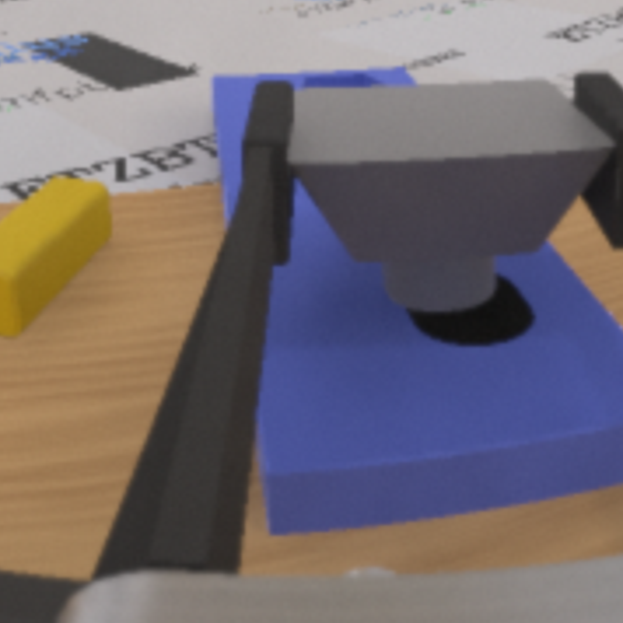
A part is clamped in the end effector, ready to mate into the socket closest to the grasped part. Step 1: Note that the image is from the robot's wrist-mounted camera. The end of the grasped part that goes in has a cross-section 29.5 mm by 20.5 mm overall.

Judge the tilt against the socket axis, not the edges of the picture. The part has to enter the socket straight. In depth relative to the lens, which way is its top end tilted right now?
Away from the lens

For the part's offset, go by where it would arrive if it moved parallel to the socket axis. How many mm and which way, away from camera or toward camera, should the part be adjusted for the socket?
2.3 mm toward the camera.

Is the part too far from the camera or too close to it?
Too far from the camera, by 2.3 mm.

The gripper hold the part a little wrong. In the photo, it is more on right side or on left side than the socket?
Left side

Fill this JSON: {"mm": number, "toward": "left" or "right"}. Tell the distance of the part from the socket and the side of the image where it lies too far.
{"mm": 5.6, "toward": "left"}

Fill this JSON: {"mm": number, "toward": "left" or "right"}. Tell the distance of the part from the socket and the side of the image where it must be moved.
{"mm": 5.6, "toward": "right"}

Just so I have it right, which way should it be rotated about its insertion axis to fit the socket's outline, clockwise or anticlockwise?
Anticlockwise

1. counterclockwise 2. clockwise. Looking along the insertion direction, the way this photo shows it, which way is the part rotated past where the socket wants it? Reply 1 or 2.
2

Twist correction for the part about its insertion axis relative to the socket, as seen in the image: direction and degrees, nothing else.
counterclockwise 8.2°
